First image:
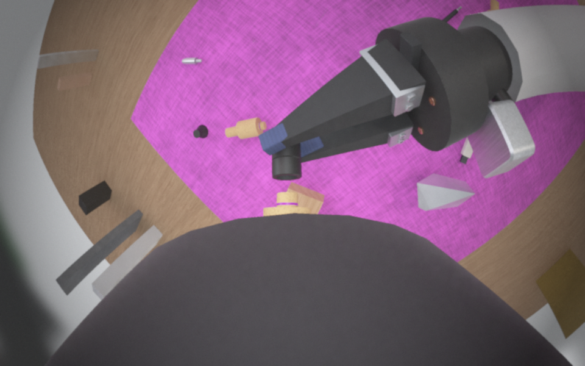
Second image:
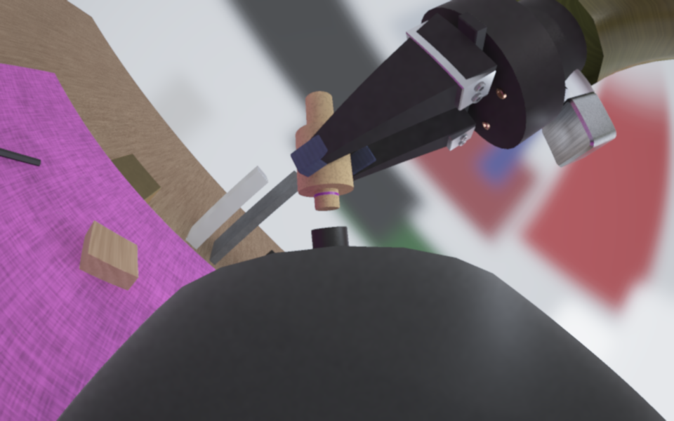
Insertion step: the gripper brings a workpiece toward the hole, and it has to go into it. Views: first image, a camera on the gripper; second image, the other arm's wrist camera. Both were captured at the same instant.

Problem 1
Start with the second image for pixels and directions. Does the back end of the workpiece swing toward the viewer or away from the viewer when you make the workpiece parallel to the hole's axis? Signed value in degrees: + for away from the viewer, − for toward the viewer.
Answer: -2
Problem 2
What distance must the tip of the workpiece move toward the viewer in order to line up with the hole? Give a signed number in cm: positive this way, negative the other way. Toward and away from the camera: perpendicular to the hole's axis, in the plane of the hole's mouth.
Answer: 0.0
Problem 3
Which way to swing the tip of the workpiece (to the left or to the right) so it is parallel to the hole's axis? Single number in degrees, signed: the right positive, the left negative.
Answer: 1
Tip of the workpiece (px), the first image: [287, 193]
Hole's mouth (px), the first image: [286, 177]
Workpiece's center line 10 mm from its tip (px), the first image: [287, 210]
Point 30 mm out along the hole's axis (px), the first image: [288, 229]
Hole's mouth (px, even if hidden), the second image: [329, 228]
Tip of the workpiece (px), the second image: [327, 209]
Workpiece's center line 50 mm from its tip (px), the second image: [320, 118]
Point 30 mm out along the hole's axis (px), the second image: [323, 168]
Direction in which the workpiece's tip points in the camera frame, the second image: [0.09, 0.98, -0.16]
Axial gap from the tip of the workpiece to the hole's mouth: 0.9 cm
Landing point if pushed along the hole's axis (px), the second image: [329, 228]
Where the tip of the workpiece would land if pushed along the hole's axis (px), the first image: [286, 177]
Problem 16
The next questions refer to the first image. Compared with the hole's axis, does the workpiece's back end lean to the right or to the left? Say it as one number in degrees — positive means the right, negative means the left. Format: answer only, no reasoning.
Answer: -2
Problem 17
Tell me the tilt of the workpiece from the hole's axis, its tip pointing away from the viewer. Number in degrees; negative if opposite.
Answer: 0
